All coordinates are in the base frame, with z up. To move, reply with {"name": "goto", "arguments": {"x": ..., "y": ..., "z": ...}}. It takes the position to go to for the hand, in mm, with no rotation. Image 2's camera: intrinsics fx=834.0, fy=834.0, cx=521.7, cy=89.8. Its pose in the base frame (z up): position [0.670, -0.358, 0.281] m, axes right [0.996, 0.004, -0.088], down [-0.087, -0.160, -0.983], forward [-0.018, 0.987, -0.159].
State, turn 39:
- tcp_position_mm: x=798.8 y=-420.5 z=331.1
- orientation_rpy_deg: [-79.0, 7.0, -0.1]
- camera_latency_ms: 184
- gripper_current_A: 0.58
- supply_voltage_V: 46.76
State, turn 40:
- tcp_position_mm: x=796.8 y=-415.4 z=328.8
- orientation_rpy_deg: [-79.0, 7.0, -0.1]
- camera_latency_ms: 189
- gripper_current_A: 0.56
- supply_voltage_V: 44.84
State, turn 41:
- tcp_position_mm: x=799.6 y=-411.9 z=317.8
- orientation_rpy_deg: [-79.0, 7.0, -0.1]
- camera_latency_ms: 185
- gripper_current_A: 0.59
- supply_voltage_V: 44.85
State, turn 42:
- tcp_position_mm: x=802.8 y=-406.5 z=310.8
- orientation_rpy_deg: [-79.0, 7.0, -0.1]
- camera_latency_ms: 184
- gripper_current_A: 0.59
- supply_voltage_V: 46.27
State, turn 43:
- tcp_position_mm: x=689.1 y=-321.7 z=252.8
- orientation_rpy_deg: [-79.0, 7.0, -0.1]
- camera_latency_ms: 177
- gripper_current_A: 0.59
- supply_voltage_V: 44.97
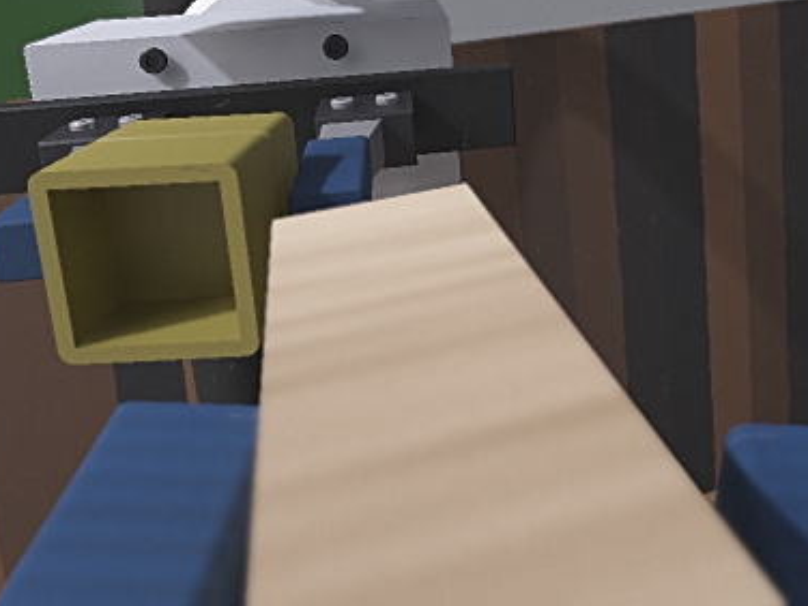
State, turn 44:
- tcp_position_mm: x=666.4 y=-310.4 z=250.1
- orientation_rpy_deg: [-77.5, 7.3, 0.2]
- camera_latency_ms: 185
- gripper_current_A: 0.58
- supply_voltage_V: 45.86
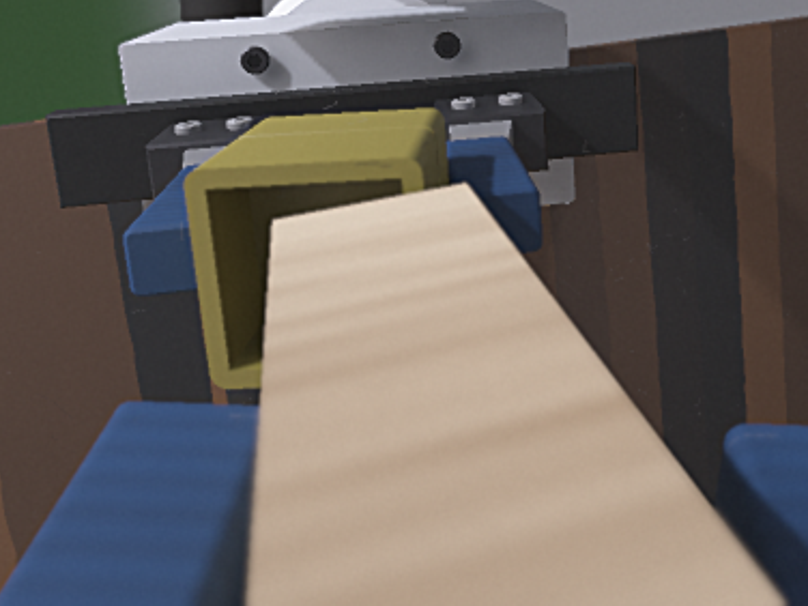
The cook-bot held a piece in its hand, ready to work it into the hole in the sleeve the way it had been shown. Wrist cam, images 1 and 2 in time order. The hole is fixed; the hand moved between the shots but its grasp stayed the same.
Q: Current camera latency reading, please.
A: 185 ms

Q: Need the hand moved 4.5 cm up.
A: {"name": "goto", "arguments": {"x": 666.4, "y": -310.4, "z": 295.1}}

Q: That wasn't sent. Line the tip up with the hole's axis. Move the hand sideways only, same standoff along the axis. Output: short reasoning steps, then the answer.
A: Now at x=666.4 y=-310.4 z=250.1
Move by x=-8.5 y=0.0 z=-0.2
x: 666.4 - 8.5 = 657.9
y: -310.4 + 0.0 = -310.4
z: 250.1 - 0.2 = 249.9
Final answer: {"name": "goto", "arguments": {"x": 657.9, "y": -310.4, "z": 249.9}}
